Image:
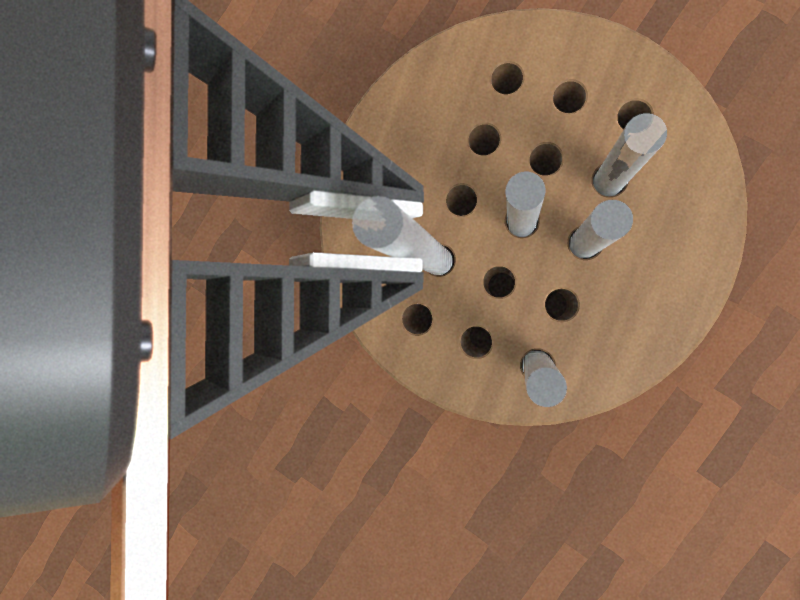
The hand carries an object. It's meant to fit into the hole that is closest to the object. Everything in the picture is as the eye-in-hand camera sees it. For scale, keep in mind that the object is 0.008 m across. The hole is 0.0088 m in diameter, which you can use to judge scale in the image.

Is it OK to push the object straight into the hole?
Yes. It's lined up and straight, so slide it straight in.
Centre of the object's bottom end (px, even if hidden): [438, 261]
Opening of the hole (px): [439, 259]
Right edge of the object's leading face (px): [451, 261]
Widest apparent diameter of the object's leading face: 25 px
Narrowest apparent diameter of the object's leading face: 25 px
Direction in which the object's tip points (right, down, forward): [0.19, 0.01, 0.98]
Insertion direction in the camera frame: [0.19, 0.01, 0.98]
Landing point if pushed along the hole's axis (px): [438, 261]
